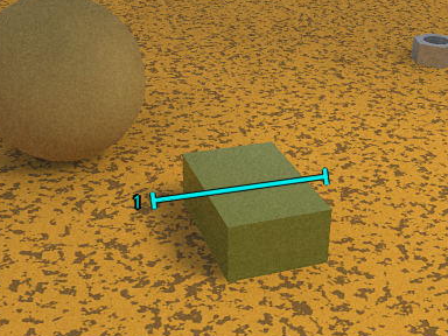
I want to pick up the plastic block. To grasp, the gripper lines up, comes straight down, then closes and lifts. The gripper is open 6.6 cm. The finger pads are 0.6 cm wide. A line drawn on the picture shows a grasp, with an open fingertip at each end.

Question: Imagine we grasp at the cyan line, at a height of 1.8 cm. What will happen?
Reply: It's held firmly, and lifts cleanly.
